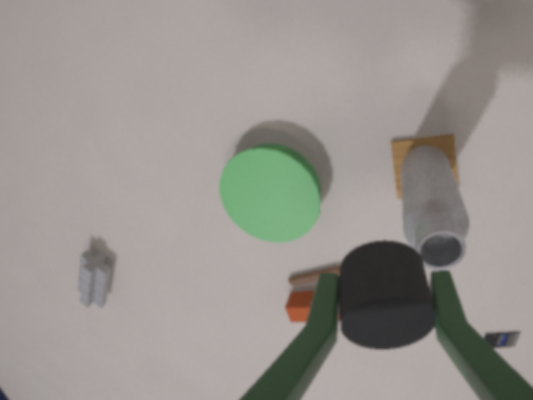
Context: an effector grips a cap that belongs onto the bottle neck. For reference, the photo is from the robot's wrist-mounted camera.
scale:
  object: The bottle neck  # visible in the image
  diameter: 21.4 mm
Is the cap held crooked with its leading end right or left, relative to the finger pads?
Left

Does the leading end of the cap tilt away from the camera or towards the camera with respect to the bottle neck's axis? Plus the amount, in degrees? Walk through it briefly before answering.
Leading end at (381, 269)
20 mm back along its center line: (387, 317)
If it were straight, that would be at (379, 310)
The difference has a component of 8.8 px away from the camera
At about 2.47 px/mm, that's 8.8 / 2.47 = 3.6 mm
Its tail end leans asin(3.6 / 20) = 10° that way, so its leading end points towards the camera
So: Towards, 10 degrees

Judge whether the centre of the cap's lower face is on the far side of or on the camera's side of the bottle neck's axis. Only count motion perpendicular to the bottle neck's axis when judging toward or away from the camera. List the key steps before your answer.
Leading end at (381, 269), bottle neck at (441, 251)
Gap along the axis ≈ 37.3 mm
Pushed straight on, it lands at (384, 214)
Its miss has a component of 41.4 px towards the camera
Scale that way ≈ 2.01 px/mm
Offset = 41.4 / 2.01 = 20.6 mm
So: Camera's side

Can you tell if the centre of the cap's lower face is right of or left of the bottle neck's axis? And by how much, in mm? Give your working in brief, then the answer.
Leading end at (381, 269), bottle neck at (441, 251)
Gap along the axis ≈ 37.3 mm
Pushed straight on, it lands at (384, 214)
Its miss has a component of 53.7 px left
Scale that way ≈ 2.46 px/mm
Offset = 53.7 / 2.46 = 21.8 mm
So: Left, 21.8 mm

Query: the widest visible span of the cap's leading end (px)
84 px

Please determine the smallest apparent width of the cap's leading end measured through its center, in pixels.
55 px
